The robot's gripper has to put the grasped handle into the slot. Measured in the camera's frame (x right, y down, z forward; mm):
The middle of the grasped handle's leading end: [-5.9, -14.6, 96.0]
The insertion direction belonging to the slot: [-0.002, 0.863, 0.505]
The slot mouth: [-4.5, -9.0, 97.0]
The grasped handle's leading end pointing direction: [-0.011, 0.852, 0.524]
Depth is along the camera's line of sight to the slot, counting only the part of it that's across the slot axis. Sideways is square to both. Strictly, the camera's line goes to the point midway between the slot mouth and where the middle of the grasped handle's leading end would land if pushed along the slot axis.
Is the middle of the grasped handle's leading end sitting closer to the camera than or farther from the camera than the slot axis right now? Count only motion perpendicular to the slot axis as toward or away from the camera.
Farther
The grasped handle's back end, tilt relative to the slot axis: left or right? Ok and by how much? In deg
0 degrees
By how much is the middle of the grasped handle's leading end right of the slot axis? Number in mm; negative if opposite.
-1.2
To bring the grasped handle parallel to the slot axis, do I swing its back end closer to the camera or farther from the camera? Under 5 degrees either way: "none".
none
